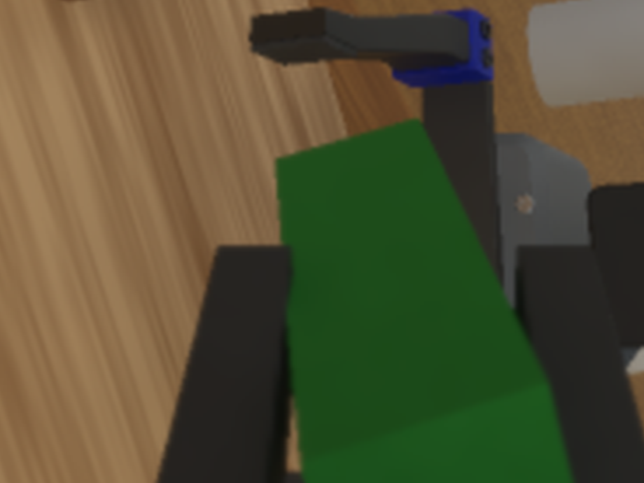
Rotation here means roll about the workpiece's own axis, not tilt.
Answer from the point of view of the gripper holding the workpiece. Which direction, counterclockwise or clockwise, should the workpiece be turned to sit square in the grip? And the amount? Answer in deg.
Clockwise, 14°

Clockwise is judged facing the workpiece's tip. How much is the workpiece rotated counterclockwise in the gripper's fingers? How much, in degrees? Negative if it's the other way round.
-14

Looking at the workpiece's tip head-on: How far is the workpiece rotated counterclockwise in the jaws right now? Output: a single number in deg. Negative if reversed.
-14

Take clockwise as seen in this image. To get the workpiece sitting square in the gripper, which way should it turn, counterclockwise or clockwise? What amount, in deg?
Clockwise, 14°
